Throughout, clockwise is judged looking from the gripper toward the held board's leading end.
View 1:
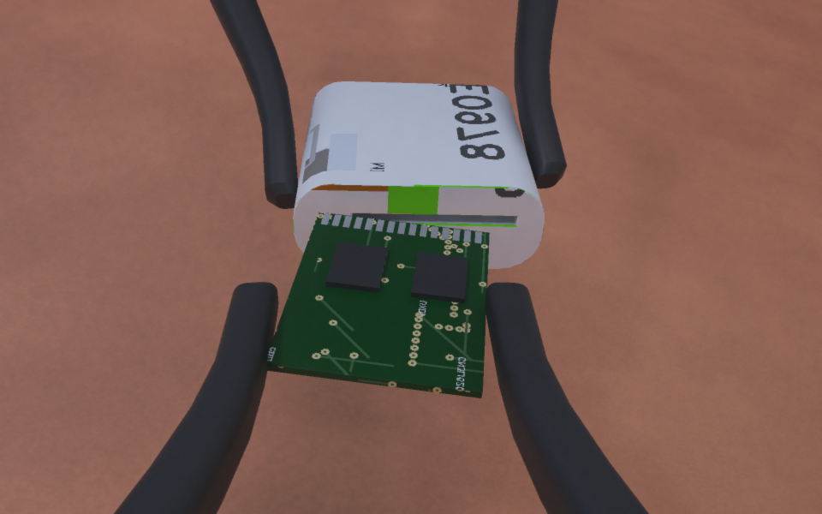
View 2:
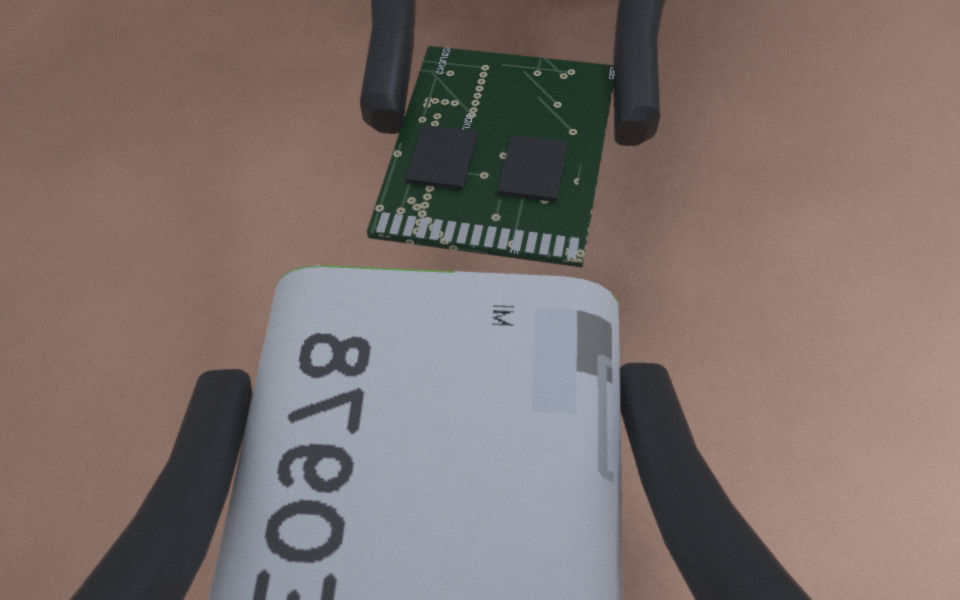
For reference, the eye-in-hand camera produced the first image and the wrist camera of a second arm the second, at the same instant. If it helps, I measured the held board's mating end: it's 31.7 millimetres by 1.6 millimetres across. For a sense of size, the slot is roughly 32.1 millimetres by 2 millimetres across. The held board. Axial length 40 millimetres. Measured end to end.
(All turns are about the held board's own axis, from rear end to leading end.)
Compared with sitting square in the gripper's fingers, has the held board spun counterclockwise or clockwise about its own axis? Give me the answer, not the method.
clockwise
